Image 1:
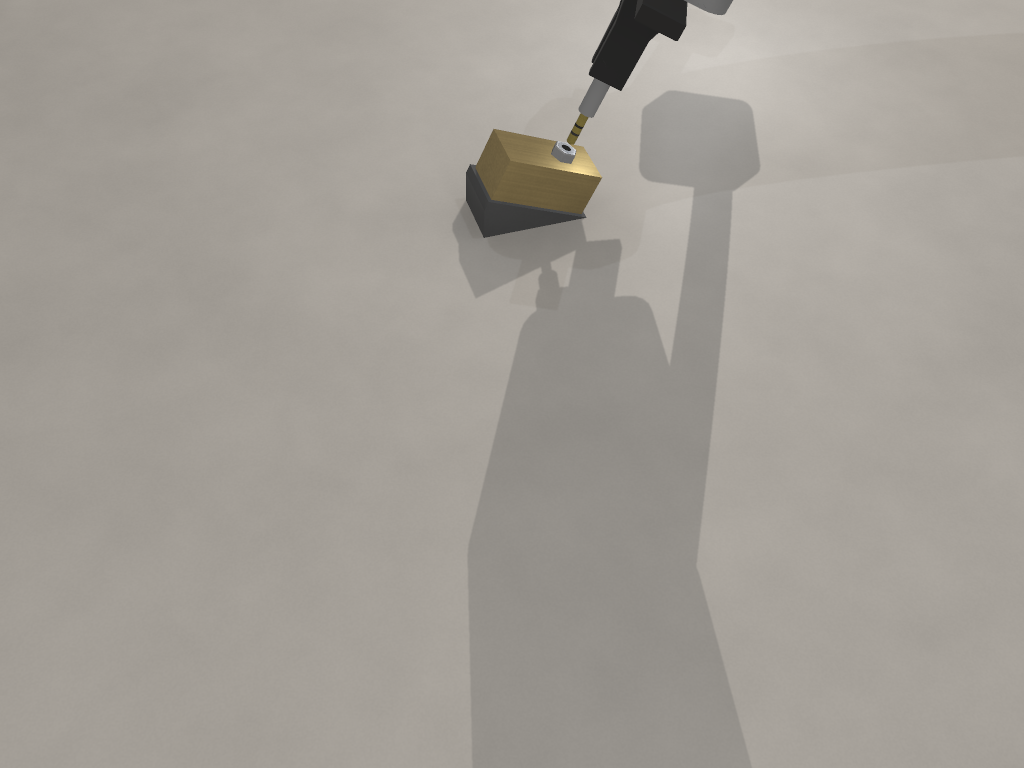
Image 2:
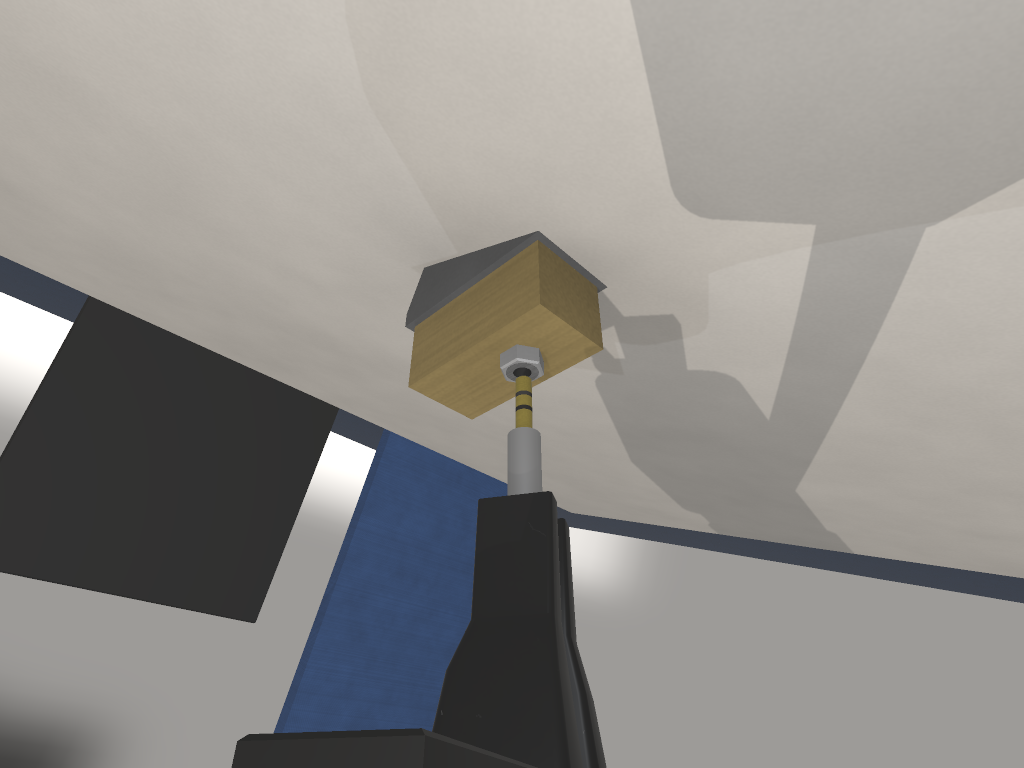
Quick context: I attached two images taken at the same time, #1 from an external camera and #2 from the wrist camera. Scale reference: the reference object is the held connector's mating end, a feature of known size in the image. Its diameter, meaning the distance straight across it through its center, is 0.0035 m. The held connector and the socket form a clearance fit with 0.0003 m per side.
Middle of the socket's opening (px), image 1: [566, 147]
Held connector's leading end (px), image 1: [570, 142]
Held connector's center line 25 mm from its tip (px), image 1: [599, 87]
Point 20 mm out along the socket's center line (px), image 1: [589, 104]
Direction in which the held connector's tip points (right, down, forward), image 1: [-0.40, 0.69, 0.61]
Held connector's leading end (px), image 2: [523, 378]
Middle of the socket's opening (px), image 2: [522, 372]
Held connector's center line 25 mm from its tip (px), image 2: [524, 485]
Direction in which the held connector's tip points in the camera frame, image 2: [0.00, -0.82, 0.57]
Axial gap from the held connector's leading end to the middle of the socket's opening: 2.2 mm
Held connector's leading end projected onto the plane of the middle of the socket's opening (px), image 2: [523, 370]
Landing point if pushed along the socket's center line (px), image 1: [567, 147]
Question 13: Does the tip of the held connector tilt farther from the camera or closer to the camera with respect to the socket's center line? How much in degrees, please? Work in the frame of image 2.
0°
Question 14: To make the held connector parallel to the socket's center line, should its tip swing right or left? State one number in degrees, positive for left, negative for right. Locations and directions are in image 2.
0
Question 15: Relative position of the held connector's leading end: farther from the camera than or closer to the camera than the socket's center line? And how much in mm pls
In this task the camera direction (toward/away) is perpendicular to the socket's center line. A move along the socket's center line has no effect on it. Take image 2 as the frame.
Closer, 0.9 mm
